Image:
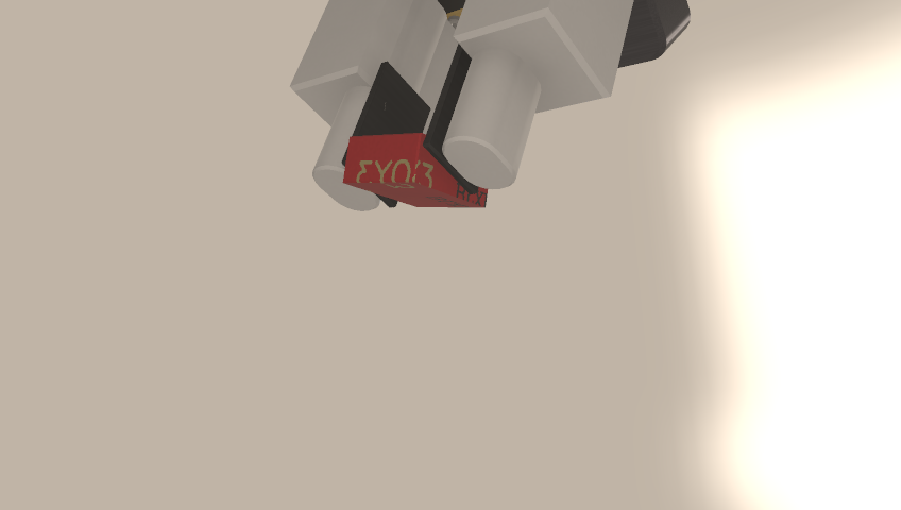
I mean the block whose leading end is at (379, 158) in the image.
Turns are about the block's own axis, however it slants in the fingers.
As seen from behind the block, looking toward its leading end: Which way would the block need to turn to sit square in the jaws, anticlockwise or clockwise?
Clockwise
